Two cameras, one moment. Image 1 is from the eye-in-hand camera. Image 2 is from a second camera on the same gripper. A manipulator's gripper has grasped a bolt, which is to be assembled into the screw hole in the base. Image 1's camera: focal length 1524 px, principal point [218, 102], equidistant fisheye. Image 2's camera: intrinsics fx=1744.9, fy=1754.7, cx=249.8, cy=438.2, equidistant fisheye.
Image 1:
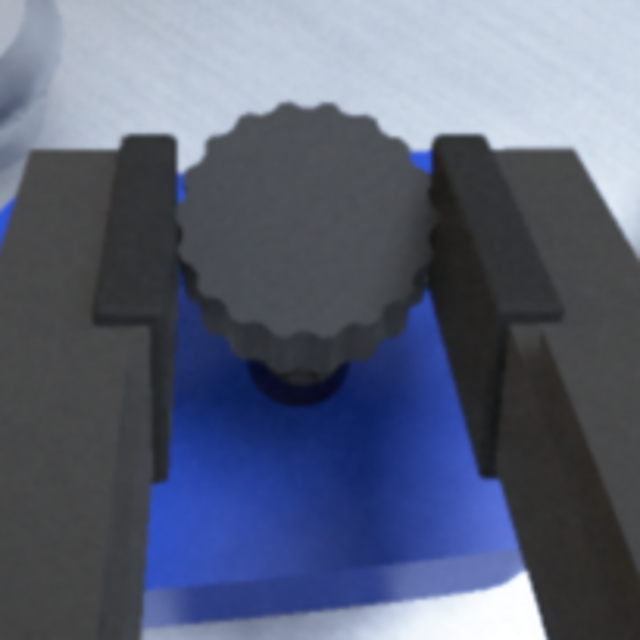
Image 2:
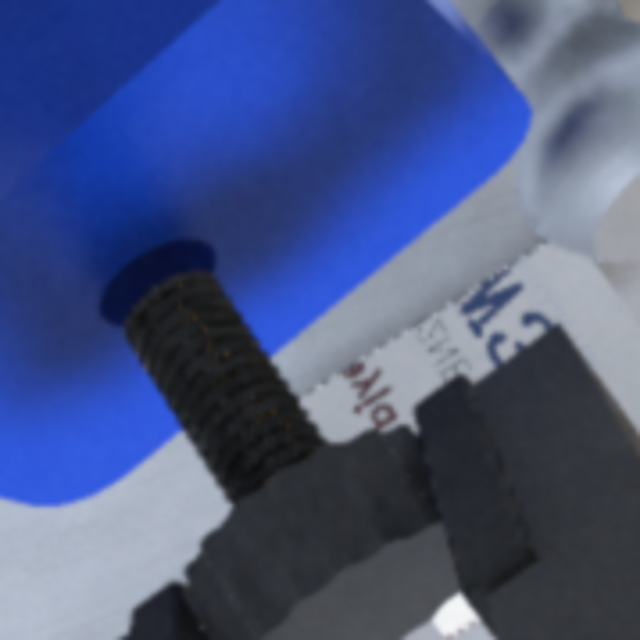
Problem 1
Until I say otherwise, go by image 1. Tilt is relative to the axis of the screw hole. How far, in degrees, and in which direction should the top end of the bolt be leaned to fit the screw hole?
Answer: 2° to the right
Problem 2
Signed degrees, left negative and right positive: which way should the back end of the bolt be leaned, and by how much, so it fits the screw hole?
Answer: +2°
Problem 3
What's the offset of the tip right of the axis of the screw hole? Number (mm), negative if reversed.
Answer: 0.2
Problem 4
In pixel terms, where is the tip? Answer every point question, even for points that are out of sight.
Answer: [302, 344]
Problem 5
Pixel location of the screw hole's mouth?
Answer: [298, 358]
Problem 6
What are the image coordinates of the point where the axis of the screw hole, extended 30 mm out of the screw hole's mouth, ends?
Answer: [313, 248]
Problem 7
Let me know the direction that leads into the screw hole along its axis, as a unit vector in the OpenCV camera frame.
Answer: [0.00, 0.50, 0.87]
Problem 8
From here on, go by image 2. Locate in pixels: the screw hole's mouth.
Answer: [158, 283]
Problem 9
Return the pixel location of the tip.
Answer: [170, 307]
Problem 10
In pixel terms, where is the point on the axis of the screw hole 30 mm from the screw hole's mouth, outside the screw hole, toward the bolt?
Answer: [324, 564]
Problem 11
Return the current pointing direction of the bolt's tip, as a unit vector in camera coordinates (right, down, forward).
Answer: [-0.50, -0.76, 0.42]
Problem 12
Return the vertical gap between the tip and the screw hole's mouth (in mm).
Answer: 2.1
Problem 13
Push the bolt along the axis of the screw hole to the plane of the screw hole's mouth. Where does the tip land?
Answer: [159, 289]
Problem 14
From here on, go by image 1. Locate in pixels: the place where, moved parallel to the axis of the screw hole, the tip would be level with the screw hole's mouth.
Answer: [301, 351]
